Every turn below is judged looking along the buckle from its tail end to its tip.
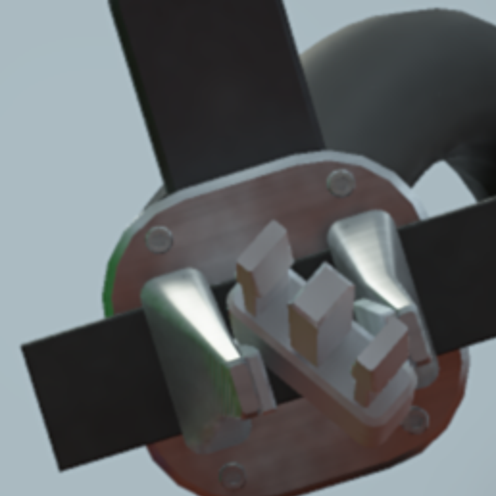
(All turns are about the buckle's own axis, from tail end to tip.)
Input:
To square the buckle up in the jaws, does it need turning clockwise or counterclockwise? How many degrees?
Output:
counterclockwise, 32°

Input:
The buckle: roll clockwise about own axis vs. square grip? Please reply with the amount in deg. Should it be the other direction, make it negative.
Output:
32
